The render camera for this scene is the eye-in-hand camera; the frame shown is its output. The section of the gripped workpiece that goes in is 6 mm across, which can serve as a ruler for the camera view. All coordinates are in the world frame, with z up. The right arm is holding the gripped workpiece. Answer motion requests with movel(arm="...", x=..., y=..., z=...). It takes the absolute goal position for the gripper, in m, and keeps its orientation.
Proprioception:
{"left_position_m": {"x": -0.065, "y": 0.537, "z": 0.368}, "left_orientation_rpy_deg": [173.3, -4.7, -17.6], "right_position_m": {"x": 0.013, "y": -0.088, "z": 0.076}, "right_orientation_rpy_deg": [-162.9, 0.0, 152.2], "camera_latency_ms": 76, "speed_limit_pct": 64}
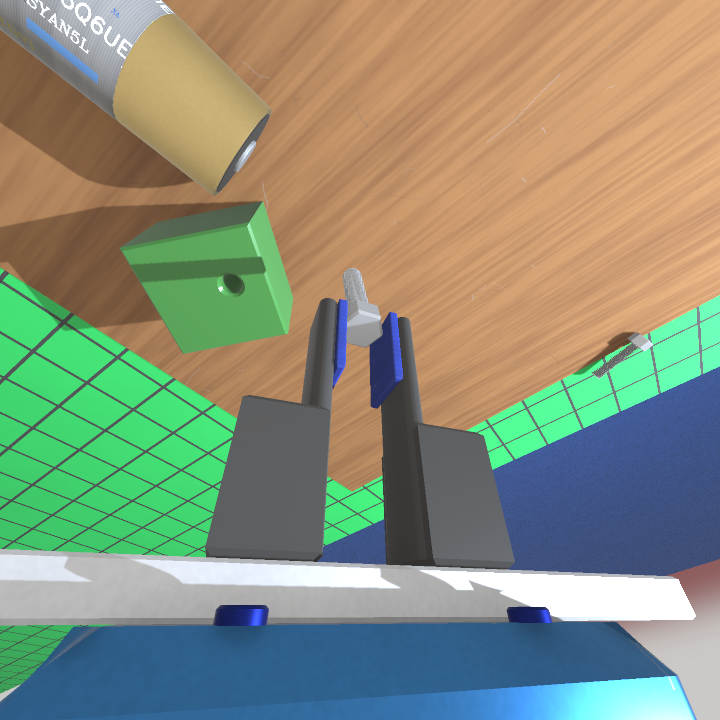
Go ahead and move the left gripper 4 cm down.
movel(arm="left", x=-0.065, y=0.537, z=0.328)
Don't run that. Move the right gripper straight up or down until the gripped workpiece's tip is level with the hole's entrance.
movel(arm="right", x=0.013, y=-0.088, z=0.061)
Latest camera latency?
76 ms
